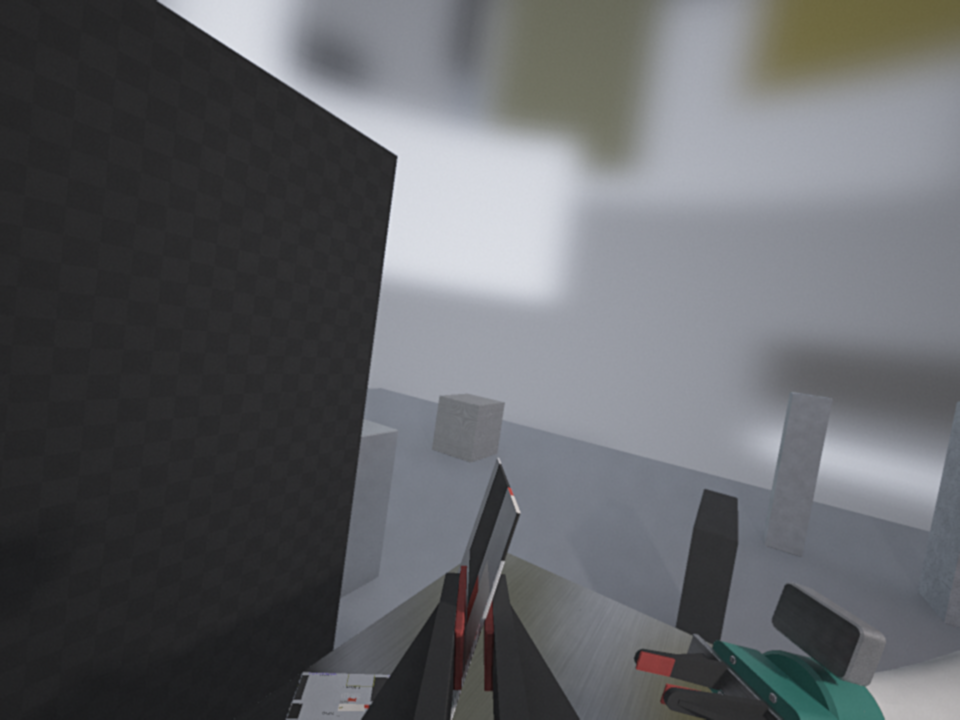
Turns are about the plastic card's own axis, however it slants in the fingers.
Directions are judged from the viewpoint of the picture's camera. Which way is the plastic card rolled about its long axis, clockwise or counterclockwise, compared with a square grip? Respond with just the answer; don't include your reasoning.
Clockwise
